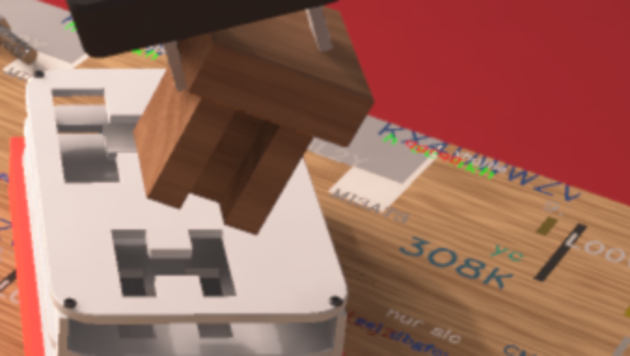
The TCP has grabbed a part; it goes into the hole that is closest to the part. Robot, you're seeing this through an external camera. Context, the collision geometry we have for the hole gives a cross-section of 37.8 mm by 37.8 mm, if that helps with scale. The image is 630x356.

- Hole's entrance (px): [173, 262]
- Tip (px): [193, 182]
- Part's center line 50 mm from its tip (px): [266, 52]
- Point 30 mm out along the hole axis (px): [179, 185]
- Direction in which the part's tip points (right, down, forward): [-0.39, 0.83, 0.40]
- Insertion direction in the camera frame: [-0.01, 0.90, 0.43]
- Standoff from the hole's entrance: 44.2 mm
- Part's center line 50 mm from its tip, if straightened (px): [204, 41]
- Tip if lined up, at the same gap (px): [182, 147]
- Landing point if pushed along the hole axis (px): [184, 299]
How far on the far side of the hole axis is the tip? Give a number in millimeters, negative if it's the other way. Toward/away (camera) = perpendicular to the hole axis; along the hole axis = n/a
-19.8
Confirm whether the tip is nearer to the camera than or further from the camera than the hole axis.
Nearer
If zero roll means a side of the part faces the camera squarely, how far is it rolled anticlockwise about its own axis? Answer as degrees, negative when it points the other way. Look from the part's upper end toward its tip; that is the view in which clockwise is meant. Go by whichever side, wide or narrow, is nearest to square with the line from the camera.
+23
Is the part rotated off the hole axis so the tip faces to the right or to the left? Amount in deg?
Left, 22°
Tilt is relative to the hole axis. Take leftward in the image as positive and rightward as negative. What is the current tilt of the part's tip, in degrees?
22°
